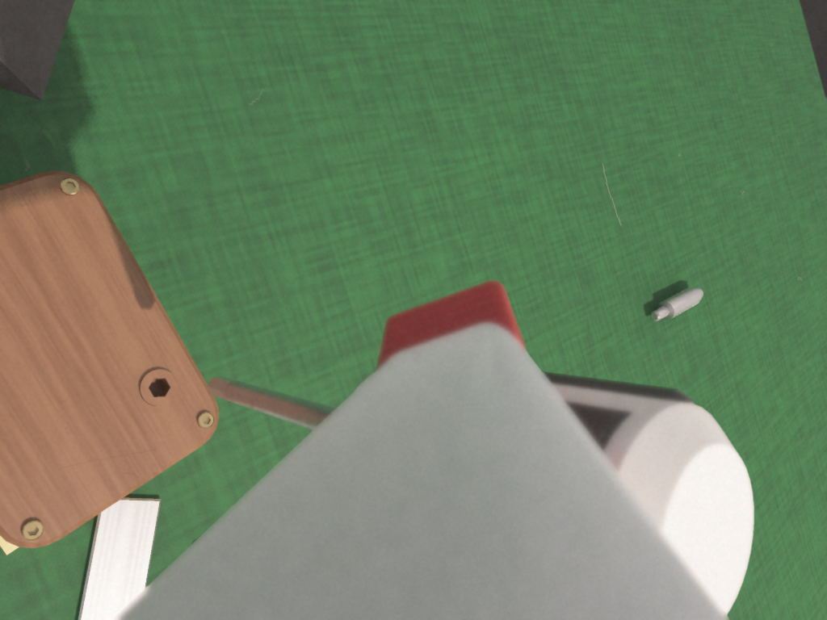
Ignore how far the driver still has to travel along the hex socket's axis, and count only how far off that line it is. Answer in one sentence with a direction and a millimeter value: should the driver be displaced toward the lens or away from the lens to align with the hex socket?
It should be displaced 4.0 mm toward the lens.

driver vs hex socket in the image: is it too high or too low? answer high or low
low

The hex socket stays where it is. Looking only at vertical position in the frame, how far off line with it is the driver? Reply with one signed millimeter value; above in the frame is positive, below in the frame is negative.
-1.0 mm

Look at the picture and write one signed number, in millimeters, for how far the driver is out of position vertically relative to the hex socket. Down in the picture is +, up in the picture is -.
+1.0 mm

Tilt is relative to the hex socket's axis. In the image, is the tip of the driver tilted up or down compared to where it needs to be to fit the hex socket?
up

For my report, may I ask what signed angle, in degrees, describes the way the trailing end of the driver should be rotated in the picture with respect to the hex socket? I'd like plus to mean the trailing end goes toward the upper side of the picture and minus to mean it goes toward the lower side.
+9°

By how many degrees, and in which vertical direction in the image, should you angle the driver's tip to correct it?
9° down
